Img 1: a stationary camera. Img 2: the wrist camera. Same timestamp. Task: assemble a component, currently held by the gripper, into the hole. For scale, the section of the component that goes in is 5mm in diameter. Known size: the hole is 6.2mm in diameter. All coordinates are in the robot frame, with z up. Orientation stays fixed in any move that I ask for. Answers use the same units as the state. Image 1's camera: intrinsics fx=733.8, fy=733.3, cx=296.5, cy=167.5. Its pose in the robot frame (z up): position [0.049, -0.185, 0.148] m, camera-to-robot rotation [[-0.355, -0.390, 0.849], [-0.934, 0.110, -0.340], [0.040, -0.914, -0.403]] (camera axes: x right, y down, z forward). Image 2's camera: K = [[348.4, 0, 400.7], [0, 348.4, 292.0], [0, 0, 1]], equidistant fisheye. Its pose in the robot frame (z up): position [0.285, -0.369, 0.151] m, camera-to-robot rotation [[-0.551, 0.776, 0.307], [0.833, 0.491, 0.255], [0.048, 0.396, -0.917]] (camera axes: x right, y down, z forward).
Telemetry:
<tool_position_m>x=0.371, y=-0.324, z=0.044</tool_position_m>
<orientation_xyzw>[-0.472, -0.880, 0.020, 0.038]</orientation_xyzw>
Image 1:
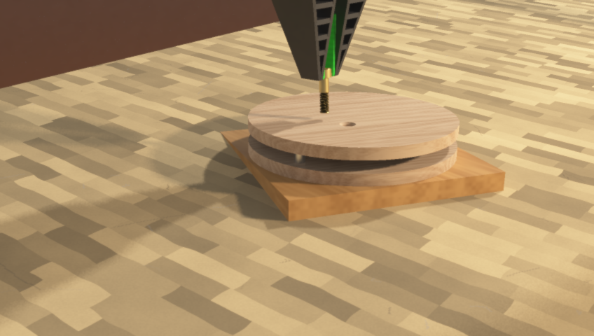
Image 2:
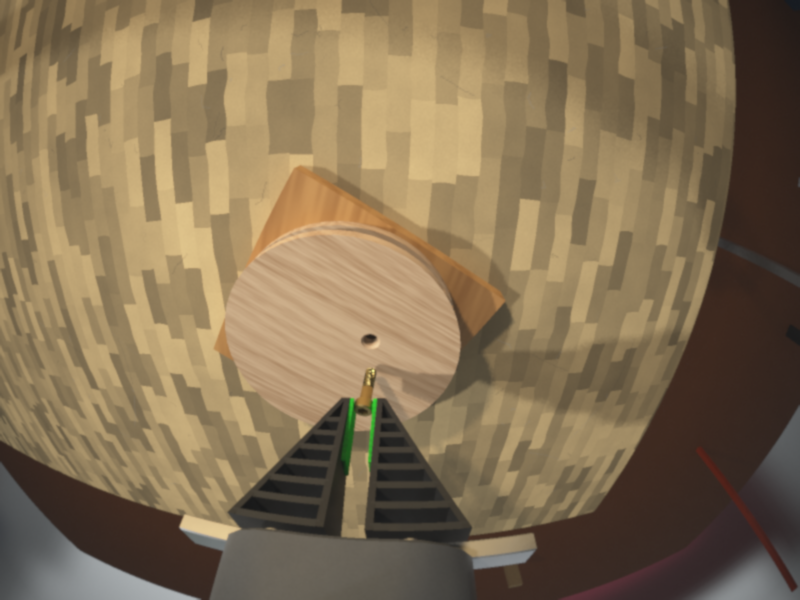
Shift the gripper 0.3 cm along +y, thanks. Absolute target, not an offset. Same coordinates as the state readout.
x=0.371, y=-0.321, z=0.044
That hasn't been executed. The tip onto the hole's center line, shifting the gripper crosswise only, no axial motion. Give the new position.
x=0.360, y=-0.332, z=0.045
